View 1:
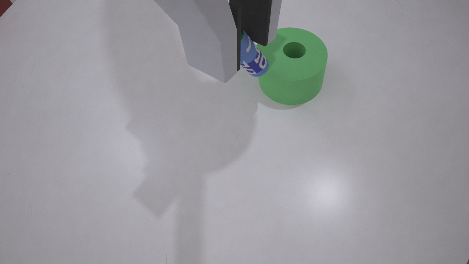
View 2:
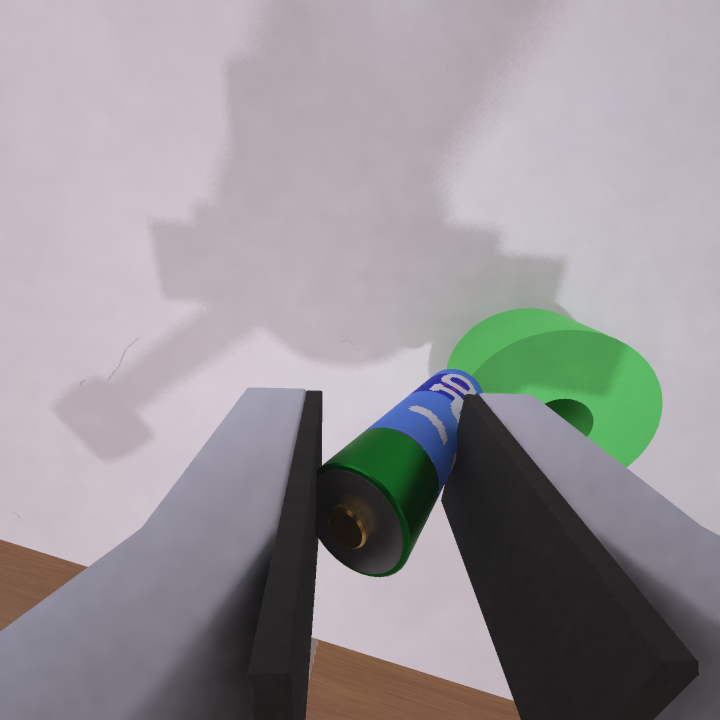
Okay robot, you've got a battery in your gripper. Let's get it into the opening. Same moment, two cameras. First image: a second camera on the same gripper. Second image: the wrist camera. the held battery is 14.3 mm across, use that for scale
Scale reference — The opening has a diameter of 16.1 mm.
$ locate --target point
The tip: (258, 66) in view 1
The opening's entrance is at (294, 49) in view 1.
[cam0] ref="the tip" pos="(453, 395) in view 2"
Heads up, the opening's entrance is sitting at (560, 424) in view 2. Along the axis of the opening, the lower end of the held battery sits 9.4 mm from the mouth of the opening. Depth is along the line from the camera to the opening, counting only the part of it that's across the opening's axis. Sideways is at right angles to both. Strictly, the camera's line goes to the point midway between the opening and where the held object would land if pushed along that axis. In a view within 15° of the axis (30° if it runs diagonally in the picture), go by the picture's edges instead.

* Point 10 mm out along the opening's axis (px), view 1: (294, 39)
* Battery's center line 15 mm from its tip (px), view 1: (248, 56)
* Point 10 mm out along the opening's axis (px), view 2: (578, 446)
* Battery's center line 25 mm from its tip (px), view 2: (421, 435)
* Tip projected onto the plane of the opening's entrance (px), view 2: (449, 381)
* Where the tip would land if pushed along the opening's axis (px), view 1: (259, 75)
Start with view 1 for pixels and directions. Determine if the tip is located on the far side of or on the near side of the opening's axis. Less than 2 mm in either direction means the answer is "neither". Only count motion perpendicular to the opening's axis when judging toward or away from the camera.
Near side
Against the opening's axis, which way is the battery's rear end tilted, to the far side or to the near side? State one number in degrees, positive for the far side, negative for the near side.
-16
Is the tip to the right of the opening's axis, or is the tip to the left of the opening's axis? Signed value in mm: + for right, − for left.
-24
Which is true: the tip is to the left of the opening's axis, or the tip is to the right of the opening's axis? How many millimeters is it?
24 mm left
